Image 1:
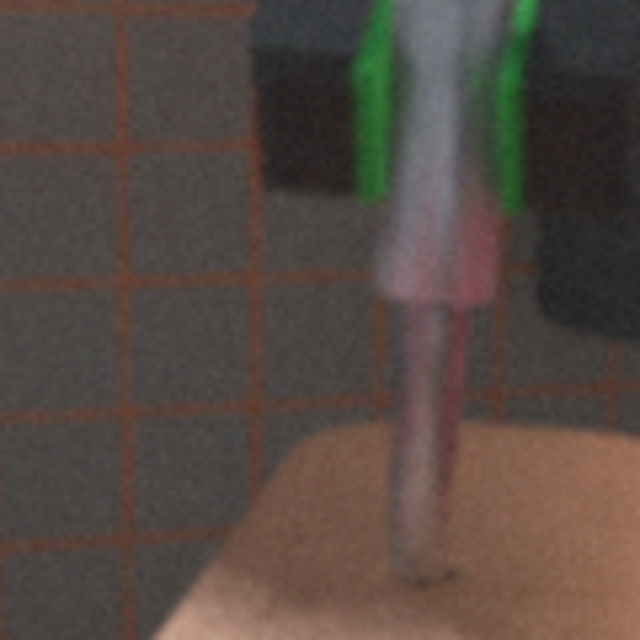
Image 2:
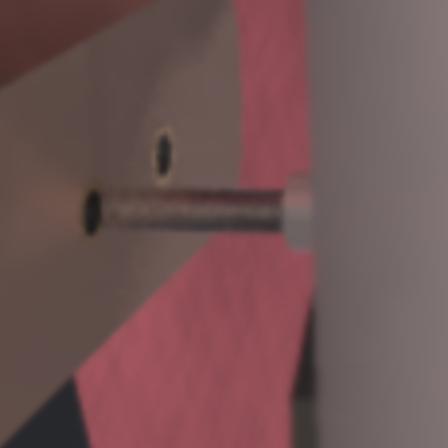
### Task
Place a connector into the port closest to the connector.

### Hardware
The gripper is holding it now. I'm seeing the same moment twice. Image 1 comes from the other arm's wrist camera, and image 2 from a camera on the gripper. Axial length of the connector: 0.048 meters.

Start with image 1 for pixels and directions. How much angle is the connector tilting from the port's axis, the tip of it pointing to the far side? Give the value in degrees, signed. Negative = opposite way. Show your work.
If it were straight, the connector would be seen about 73° from end-on
It's seen about 72° from end-on
Its tail end leans 73 - 72 = 1° to the near side, so its tip points to the far side
Answer: +1

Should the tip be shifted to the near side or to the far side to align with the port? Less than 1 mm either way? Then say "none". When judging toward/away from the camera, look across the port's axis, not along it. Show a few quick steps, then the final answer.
Image 1: tip at (415, 578), port at (423, 572)
Image 2: tip at (103, 208), port at (91, 213)
Let g be the gap along the axis, d the offset away from image 1's camera, and s the offset to the right in image 1
s ≈ -0.5 mm
In image 1 it looks -0.4 mm out along the axis: 0.95 g + 0.3 d = -0.4
In image 2 it looks 1.0 mm out along the axis: 0.92 g - 0.35 d - 0.18 s = 1.0
Solving: g = 0.2 mm, d = -2.0 mm
Answer: far side

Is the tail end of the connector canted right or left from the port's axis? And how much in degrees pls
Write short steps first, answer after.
Tip at (415, 578)
30 mm back along its center line: (448, 88)
If it were straight, that would be at (425, 86)
The difference has a component of 23.2 px right
At about 17.41 px/mm, that's 23.2 / 17.41 = 1.3 mm
Its tail end leans asin(1.3 / 30) = 2° that way, so its tip points left
Answer: 2 degrees right
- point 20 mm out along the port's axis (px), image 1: (430, 253)
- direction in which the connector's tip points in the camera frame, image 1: [-0.12, 0.93, 0.34]
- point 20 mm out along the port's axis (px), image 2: (307, 227)
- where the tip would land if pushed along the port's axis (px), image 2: (100, 208)
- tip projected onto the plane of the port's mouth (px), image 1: (415, 582)
